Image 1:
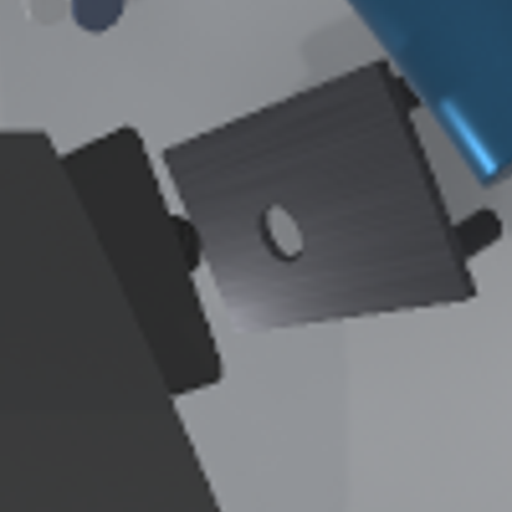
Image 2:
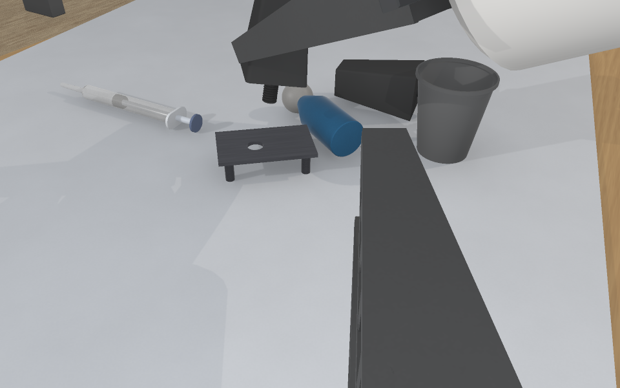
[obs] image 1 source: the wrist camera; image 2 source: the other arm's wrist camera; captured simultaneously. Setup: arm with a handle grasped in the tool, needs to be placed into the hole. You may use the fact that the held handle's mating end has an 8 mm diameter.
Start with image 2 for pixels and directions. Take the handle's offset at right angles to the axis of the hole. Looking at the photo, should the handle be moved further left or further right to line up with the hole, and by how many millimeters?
Further left, 8.5 mm
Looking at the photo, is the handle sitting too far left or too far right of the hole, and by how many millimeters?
Too far right, 8.5 mm
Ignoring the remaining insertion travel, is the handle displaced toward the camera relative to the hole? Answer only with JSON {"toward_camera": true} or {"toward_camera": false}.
{"toward_camera": false}
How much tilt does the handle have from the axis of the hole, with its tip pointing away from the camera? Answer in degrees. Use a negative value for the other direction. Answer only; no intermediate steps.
-5
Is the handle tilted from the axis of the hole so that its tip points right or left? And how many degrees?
9 degrees left
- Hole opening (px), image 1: [279, 234]
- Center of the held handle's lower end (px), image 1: [182, 243]
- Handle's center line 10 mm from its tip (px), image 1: [128, 265]
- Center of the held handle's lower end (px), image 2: [269, 101]
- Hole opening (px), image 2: [255, 145]
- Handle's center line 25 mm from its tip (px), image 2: [275, 54]
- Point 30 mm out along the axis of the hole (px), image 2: [252, 95]
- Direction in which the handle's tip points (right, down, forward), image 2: [-0.16, 0.84, 0.52]
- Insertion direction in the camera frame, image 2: [-0.02, 0.80, 0.61]
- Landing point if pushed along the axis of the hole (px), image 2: [270, 138]
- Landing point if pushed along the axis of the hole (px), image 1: [301, 183]
